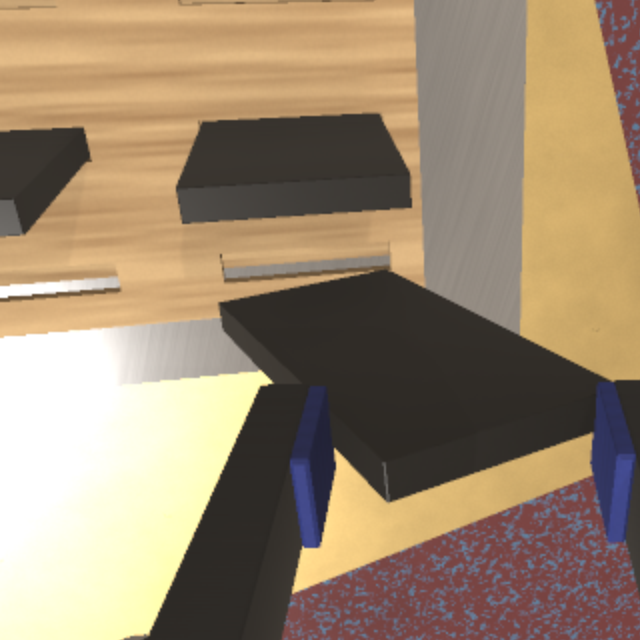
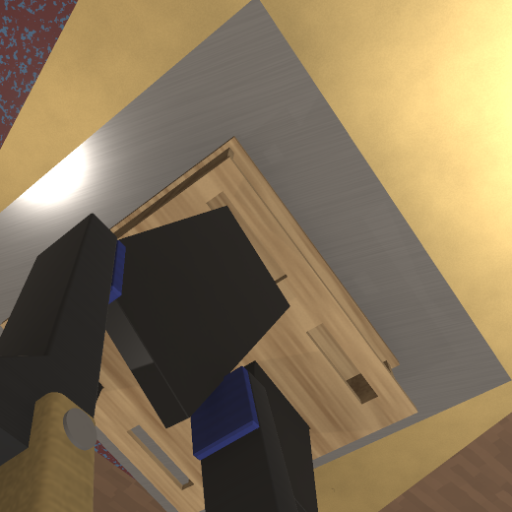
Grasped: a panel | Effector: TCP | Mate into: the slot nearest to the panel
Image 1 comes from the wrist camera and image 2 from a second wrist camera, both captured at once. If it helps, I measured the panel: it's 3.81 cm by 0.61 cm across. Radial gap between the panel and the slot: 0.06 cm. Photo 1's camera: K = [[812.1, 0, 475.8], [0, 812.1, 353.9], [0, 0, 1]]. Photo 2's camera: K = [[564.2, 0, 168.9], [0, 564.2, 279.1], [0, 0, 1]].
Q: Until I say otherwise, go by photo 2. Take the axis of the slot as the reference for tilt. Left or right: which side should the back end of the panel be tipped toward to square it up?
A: Right
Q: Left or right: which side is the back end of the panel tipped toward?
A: Left
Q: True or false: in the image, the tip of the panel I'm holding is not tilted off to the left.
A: True
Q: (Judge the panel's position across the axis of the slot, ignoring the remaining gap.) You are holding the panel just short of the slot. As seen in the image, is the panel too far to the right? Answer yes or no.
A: Yes
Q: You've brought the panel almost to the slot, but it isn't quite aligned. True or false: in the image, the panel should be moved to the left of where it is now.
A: True
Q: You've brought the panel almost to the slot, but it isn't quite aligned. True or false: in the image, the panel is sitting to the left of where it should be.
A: False
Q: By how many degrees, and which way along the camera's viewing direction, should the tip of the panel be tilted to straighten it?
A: 11° toward the camera
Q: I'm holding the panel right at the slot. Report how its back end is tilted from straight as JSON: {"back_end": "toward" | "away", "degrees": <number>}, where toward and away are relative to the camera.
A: {"back_end": "toward", "degrees": 11}
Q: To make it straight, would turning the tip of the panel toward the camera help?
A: Yes
